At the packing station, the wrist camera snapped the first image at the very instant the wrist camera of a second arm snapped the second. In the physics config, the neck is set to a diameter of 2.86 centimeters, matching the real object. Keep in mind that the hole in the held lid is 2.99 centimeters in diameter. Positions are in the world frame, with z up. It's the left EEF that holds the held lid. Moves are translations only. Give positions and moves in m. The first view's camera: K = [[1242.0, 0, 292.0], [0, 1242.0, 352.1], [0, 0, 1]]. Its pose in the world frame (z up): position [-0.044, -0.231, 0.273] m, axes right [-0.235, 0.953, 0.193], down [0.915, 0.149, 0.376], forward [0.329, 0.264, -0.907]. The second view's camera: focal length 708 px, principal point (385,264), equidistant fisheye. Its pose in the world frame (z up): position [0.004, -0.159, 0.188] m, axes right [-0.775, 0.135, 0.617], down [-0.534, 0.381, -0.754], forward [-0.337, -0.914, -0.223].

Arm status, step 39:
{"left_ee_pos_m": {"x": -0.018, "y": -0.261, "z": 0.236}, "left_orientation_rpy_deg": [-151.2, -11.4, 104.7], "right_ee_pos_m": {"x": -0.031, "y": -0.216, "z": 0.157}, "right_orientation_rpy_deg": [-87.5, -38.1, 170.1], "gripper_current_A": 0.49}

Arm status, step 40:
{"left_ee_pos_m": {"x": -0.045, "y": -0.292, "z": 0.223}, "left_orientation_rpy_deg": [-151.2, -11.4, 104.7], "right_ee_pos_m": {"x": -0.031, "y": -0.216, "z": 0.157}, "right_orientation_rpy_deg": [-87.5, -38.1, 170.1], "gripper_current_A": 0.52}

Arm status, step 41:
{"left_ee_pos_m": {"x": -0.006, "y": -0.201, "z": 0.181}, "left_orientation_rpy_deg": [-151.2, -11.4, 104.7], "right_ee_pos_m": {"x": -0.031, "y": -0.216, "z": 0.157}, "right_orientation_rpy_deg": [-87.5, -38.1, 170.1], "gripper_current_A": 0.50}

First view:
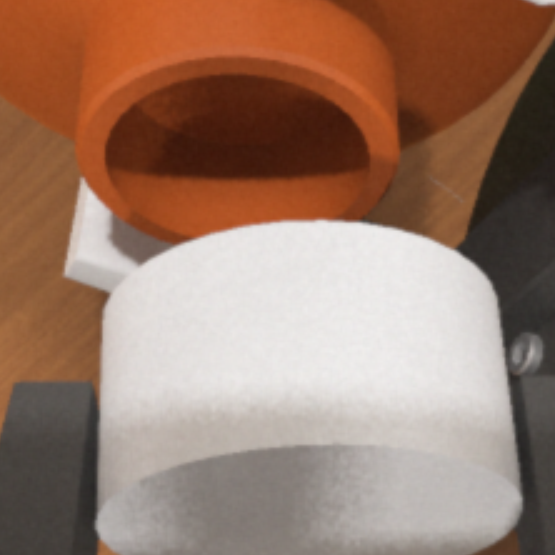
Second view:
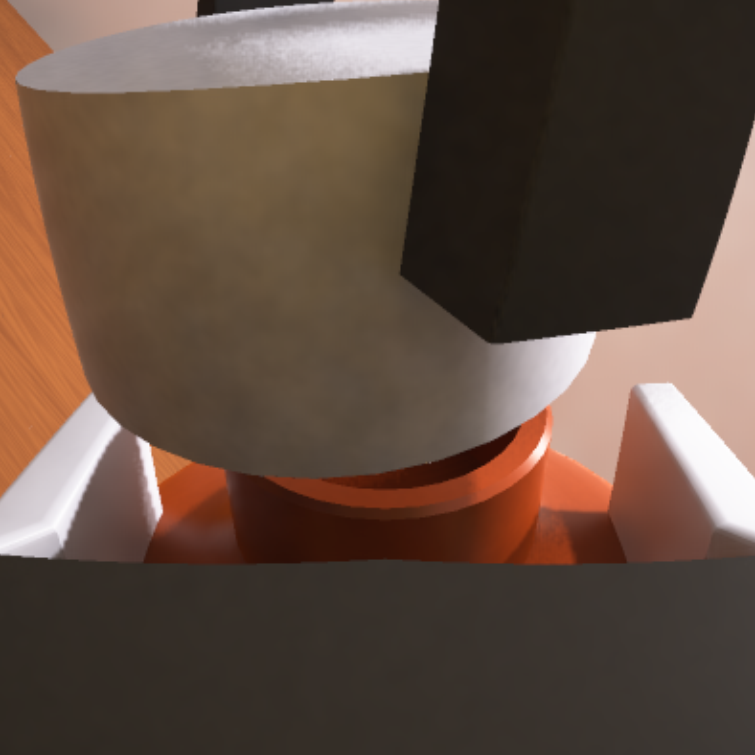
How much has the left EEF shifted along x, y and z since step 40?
{"x": 0.039, "y": 0.091, "z": -0.042}
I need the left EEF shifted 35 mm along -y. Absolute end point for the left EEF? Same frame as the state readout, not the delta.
{"x": -0.006, "y": -0.236, "z": 0.181}
